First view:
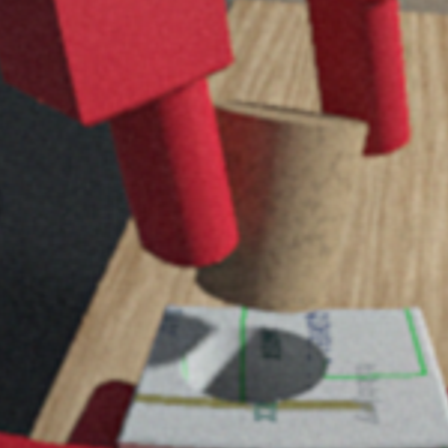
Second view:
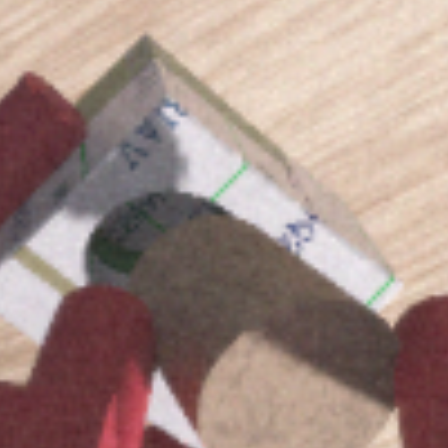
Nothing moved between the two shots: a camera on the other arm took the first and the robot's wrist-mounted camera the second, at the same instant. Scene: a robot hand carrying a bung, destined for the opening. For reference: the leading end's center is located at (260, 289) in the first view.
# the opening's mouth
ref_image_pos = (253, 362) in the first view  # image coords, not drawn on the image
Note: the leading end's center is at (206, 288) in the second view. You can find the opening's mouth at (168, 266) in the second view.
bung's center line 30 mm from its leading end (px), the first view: (288, 120)
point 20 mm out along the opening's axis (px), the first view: (253, 261)
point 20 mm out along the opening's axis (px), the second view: (186, 332)
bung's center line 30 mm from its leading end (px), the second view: (301, 392)
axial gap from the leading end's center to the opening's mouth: 12.4 mm
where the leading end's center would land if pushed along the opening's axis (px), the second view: (194, 250)
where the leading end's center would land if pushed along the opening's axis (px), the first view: (260, 349)

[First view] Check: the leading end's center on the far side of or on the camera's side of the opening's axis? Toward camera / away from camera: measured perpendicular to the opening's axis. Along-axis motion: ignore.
far side

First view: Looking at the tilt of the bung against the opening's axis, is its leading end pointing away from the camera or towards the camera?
towards

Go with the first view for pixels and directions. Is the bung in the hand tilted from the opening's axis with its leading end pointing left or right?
left

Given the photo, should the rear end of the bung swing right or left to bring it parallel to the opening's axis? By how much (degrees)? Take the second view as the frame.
left, 12 degrees

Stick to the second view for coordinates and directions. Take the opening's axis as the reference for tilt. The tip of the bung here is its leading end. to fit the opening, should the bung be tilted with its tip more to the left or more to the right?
right
